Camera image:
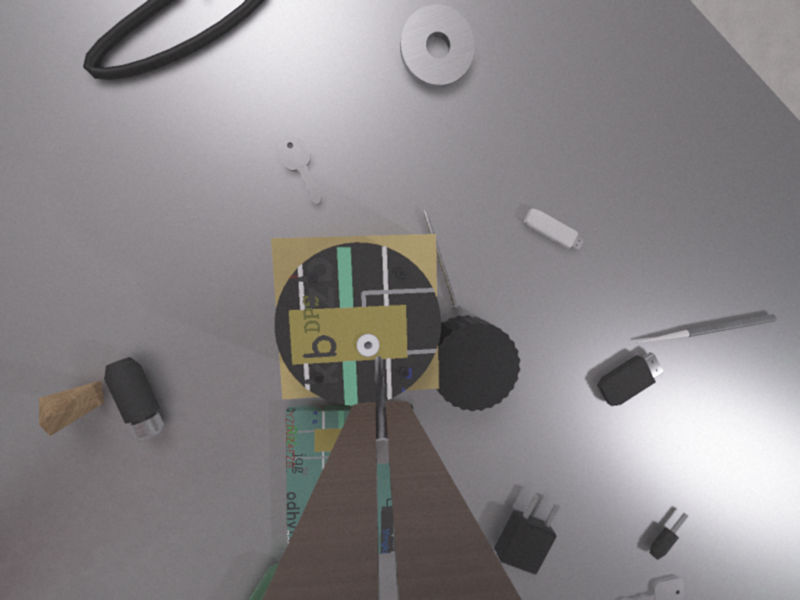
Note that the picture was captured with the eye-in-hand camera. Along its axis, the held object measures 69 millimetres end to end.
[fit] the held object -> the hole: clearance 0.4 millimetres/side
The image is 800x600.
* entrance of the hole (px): (368, 345)
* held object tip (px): (378, 355)
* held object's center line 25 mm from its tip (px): (379, 381)
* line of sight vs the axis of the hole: 14°
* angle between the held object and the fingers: 0°
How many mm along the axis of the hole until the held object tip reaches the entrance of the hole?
Can't tell exactly from nearly end-on: roughly 4 to 25 mm. A look from the side would settle it.
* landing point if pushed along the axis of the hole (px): (375, 344)
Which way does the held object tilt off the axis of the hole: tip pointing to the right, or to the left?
right
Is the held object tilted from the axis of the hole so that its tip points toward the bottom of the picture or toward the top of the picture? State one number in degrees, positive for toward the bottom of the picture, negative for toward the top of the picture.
-7
